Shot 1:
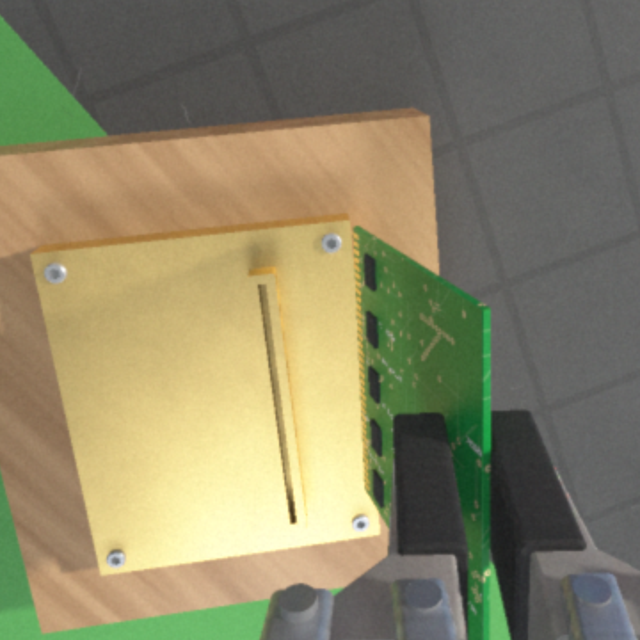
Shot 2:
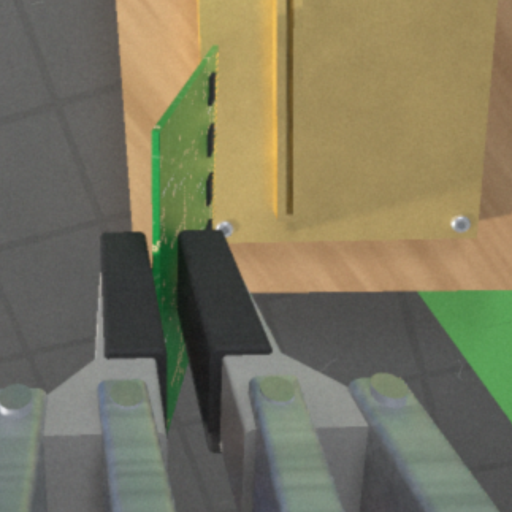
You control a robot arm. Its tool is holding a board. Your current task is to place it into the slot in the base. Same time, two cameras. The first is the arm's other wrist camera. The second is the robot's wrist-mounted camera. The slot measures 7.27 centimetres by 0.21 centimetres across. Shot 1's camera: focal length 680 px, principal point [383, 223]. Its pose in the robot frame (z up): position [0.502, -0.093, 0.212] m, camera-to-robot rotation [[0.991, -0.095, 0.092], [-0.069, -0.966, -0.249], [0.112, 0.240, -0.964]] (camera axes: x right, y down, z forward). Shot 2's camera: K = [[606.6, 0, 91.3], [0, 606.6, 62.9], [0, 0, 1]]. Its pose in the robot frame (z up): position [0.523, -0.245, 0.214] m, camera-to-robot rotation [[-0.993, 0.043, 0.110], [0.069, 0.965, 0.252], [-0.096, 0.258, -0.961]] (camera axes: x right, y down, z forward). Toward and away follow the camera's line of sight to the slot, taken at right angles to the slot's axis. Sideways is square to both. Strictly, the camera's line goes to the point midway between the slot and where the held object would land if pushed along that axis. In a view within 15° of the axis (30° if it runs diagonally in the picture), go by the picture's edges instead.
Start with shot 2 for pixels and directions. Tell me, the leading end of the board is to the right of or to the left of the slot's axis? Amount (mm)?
left, 27.3 mm
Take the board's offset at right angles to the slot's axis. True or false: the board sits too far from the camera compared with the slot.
True
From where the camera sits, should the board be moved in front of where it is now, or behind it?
in front
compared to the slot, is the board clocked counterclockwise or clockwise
clockwise
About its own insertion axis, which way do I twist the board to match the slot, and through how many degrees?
Counterclockwise, through 3 degrees.
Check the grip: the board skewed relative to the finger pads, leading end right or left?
right
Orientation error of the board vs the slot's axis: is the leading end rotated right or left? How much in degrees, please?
right, 14°
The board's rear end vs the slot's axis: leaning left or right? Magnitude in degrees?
left, 14°
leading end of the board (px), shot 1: [361, 363]
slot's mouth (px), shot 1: [278, 410]
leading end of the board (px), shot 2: [212, 168]
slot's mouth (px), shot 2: [289, 101]
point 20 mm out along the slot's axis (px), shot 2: [306, 125]
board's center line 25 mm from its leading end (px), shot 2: [195, 210]
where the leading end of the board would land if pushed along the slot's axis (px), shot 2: [209, 154]
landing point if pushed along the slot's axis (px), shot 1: [358, 347]
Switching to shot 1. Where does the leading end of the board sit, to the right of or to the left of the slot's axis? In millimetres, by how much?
right, 22.3 mm
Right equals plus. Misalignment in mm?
22.3 mm
